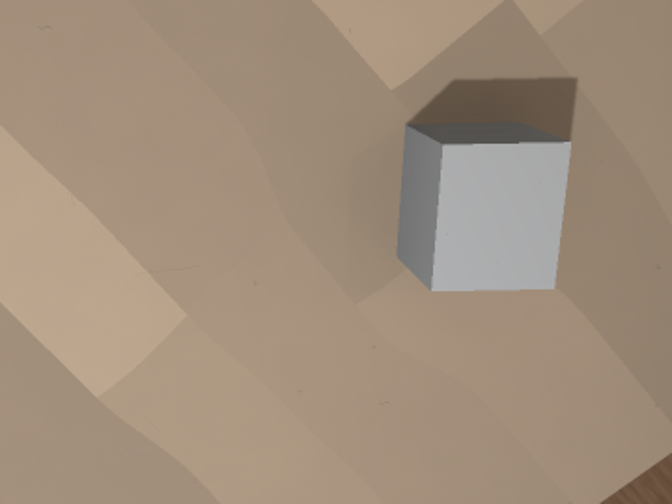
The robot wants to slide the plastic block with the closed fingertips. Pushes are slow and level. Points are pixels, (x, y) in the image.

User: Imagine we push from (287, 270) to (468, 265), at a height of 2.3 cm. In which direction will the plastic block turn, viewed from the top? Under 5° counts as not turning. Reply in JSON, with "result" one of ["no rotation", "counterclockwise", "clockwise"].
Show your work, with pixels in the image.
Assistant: In the image, it goes mostly right.
The center of mass is at (477, 203). Projected to the push's height, it's at (481, 206).
The push's line passes below the center of mass.
Pushing right, below the center of mass, turns it counterclockwise.
Answer: {"result": "counterclockwise"}
